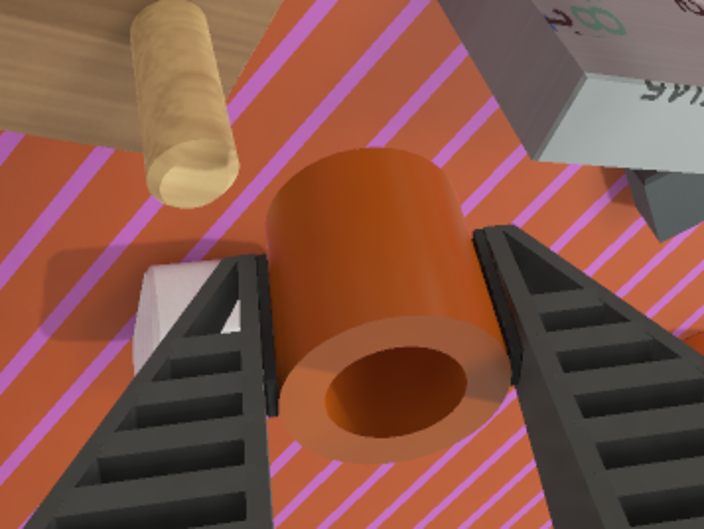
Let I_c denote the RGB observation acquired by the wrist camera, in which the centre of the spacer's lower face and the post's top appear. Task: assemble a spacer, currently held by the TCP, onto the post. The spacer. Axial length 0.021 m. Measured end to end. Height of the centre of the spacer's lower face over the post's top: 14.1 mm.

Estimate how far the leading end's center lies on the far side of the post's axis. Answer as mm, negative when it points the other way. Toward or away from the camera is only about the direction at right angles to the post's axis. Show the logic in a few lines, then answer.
Leading end at [362, 217], post at [195, 183]
Gap along the axis ≈ 14.1 mm
Pushed straight on, it lands at [330, 129]
Its miss has a component of 10.7 px to the near side
Scale that way ≈ 5.15 px/mm
Offset = 10.7 / 5.15 = 2.1 mm
=> -2.1

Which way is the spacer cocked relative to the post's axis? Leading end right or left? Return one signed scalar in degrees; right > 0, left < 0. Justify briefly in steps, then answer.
Leading end at [362, 217]
20 mm back along its center line: [394, 386]
If it were straight, that would be at [421, 385]
The difference has a component of 26.7 px left
At about 9.91 px/mm, that's 26.7 / 9.91 = 2.7 mm
Its rear end leans asin(2.7 / 20) = 8° that way, so its leading end points right
=> +8

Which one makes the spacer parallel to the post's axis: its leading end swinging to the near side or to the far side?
near side

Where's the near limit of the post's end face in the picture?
[187, 160]

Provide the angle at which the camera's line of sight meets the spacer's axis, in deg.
51

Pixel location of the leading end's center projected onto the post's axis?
[211, 280]
